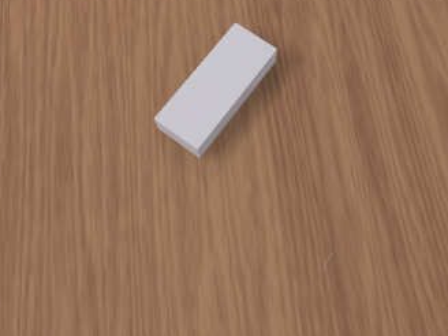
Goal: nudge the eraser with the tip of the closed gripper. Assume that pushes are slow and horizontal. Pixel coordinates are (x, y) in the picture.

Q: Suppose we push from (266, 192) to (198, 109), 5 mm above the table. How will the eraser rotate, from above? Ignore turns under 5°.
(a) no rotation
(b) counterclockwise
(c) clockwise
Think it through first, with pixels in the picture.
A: In the picture, it goes mostly up.
The center of mass is at (217, 88).
The push's line passes left of the center of mass.
Pushing up, left of the center of mass, turns it clockwise.
Answer: c
